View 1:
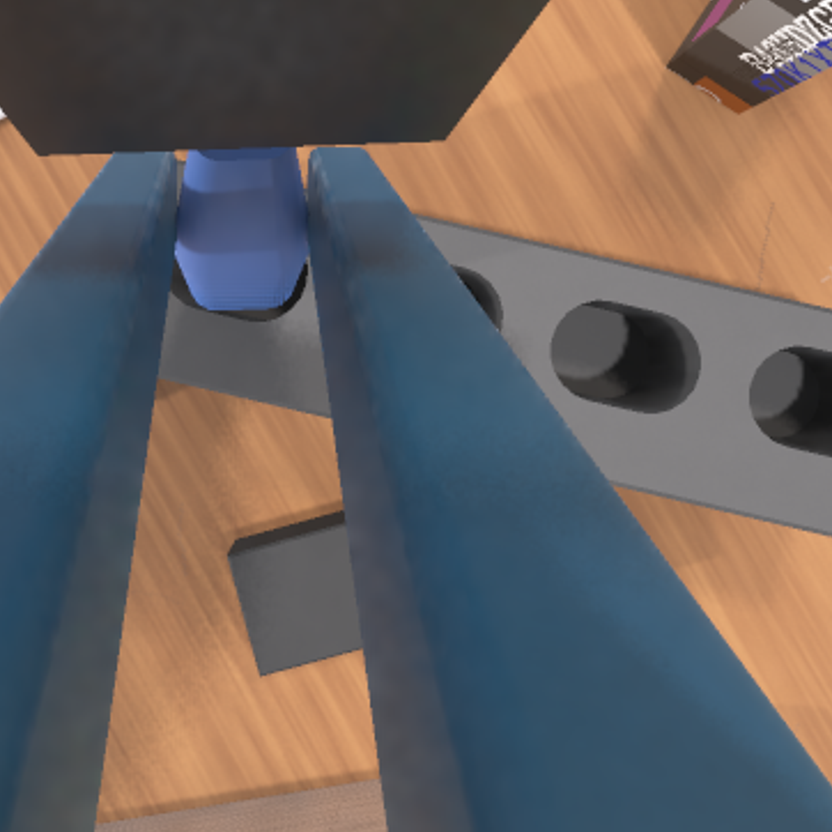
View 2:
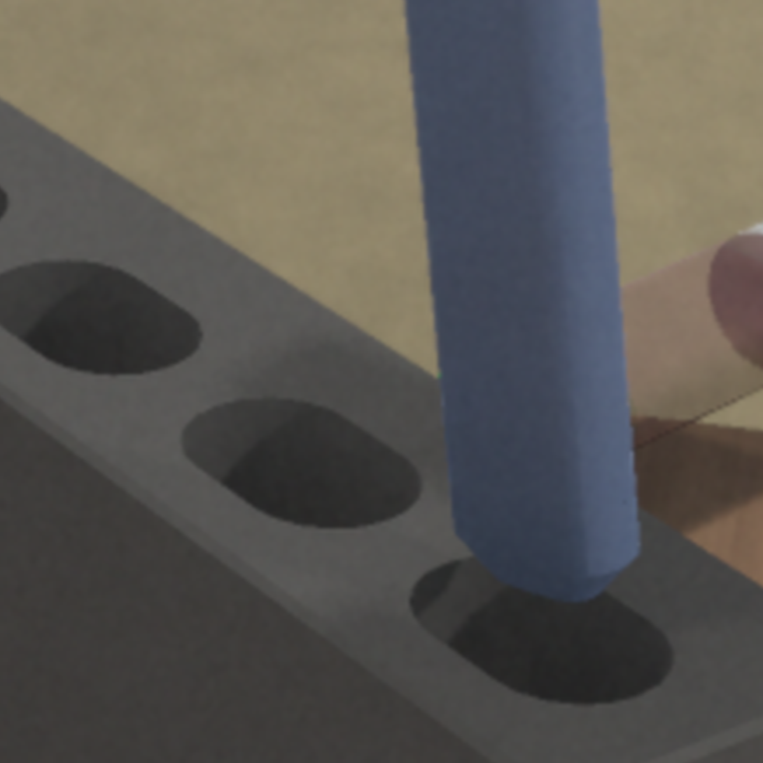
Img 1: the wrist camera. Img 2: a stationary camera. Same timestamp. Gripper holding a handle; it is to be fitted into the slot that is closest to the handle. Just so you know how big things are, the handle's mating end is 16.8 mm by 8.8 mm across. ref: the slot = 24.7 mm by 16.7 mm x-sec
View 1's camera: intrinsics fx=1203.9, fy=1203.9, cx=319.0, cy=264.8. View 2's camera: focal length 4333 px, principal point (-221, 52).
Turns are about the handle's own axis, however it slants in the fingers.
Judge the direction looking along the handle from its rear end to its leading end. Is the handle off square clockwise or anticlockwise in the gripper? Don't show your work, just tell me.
Anticlockwise
